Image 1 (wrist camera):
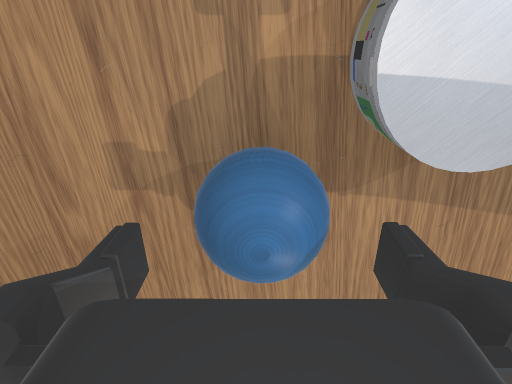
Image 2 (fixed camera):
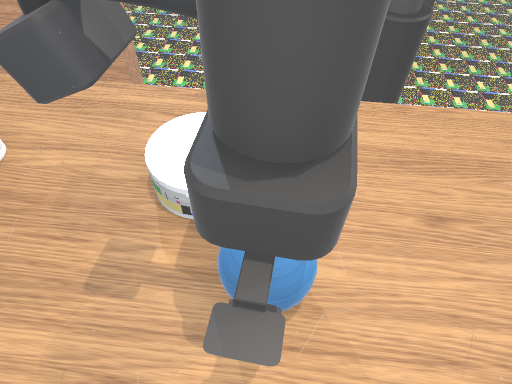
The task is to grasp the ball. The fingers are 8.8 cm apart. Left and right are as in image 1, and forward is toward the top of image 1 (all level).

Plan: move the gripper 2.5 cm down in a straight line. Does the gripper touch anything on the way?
No.
